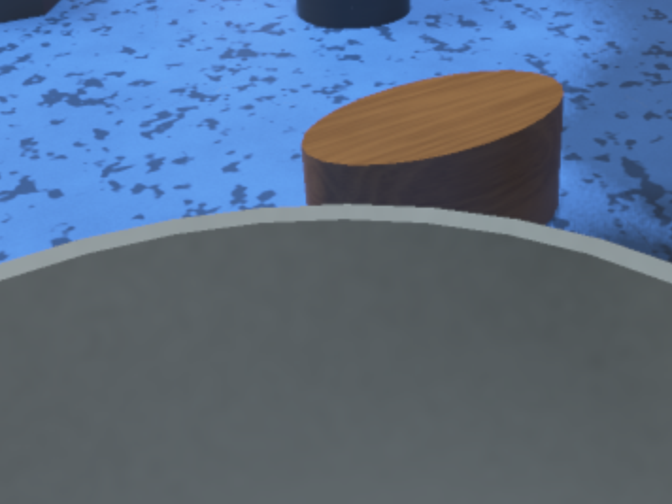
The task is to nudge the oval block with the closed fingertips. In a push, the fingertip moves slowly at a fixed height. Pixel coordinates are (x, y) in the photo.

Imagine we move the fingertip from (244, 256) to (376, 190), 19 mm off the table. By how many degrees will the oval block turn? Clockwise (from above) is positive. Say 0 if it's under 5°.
0
